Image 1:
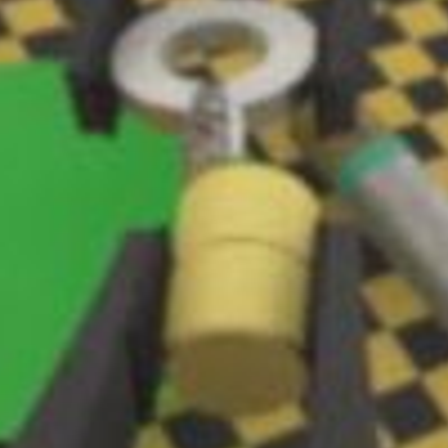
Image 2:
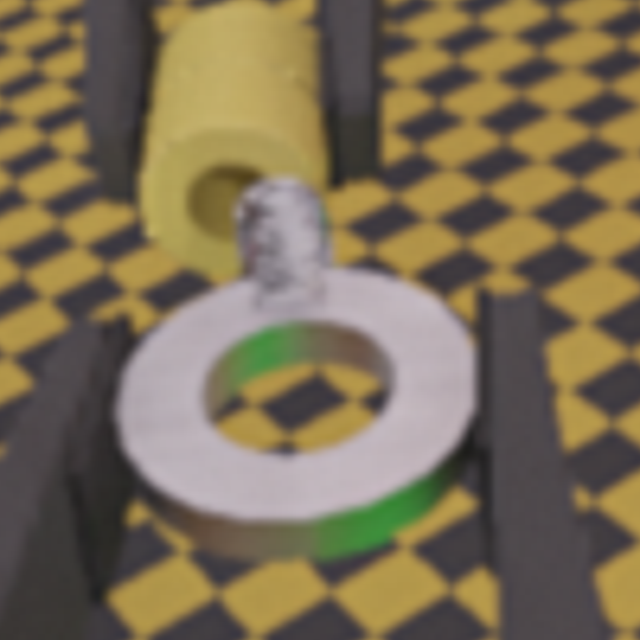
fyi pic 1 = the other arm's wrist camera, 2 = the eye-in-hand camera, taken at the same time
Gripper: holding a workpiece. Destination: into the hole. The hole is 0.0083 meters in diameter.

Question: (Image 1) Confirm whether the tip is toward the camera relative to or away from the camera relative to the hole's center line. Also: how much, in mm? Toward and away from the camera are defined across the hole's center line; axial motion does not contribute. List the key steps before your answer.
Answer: Image 1: tip at [213, 176], hole at [250, 211]
Image 2: tip at [281, 214], hole at [232, 203]
Let g be the gap along the axis, d the offset away from image 1's camera, and s the offset to the right in image 1
s ≈ -4.7 mm
In image 1 it looks 3.8 mm out along the axis: 0.72 g - 0.69 d - 0.01 s = 3.8
In image 2 it looks 0.6 mm out along the axis: 0.52 g + 0.79 d + 0.31 s = 0.6
Solving: g = 4.7 mm, d = -0.5 mm
Final answer: 0.5 mm toward
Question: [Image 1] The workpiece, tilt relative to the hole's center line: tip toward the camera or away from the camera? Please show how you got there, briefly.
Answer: Tip at [213, 176]
30 mm back along its center line: [217, 40]
If it were straight, that would be at [231, 20]
The difference has a component of 20.8 px away from the camera
At about 5.74 px/mm, that's 20.8 / 5.74 = 3.6 mm
Its back end leans asin(3.6 / 30) = 7° that way, so its tip points toward the camera
Final answer: Toward
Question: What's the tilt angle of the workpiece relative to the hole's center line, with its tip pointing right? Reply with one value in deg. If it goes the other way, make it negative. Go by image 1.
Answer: 3
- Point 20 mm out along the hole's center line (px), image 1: [259, 98]
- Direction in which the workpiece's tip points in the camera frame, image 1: [0.07, 0.59, -0.80]
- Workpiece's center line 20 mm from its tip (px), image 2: [298, 372]
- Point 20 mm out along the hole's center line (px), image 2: [221, 335]
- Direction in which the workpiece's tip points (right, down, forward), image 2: [-0.14, -0.58, 0.81]
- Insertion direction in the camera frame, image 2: [-0.06, -0.49, 0.87]
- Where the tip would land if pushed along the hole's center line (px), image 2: [282, 185]
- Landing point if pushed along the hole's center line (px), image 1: [209, 205]
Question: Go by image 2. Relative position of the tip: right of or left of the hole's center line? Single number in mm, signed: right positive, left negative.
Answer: 4.3
